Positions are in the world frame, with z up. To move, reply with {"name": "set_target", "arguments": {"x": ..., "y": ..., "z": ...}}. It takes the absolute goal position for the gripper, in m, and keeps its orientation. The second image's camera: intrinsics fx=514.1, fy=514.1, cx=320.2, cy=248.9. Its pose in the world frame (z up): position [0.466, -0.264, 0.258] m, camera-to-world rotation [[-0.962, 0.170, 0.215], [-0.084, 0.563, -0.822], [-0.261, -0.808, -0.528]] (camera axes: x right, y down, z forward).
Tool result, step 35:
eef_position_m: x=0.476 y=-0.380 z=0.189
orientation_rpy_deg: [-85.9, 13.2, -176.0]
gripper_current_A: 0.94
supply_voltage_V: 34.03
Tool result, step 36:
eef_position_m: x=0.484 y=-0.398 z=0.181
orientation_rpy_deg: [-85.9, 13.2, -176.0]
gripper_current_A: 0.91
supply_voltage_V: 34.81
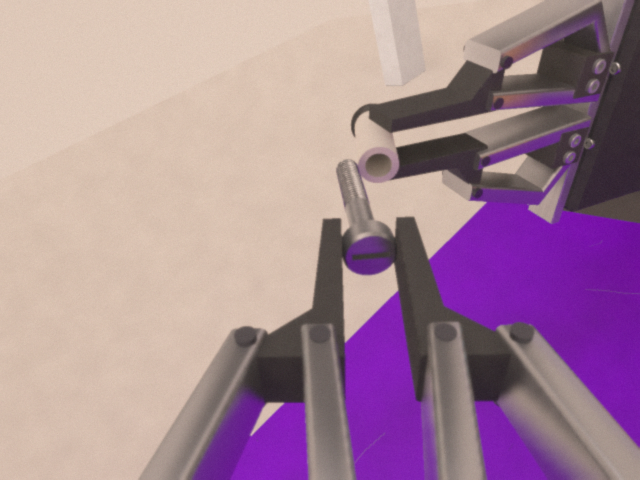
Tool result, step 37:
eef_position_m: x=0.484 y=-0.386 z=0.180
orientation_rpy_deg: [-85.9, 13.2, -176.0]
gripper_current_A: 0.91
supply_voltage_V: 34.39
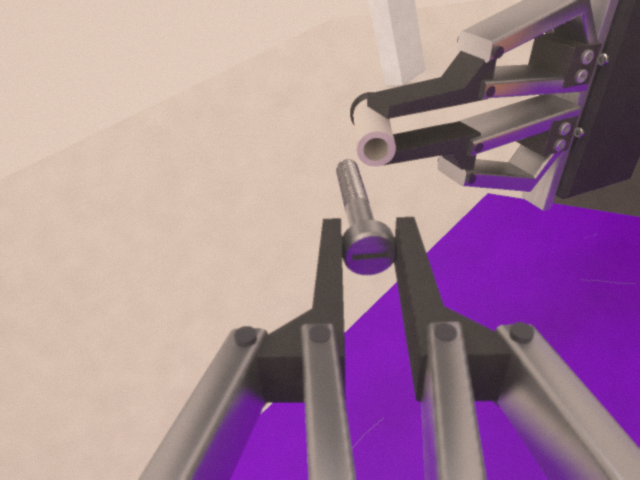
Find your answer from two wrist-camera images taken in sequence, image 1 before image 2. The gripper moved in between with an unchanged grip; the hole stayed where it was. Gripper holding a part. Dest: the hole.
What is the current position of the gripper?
x=0.484 y=-0.386 z=0.180
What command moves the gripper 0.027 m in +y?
{"name": "set_target", "arguments": {"x": 0.484, "y": -0.359, "z": 0.180}}
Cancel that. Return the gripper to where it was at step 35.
{"name": "set_target", "arguments": {"x": 0.476, "y": -0.380, "z": 0.189}}
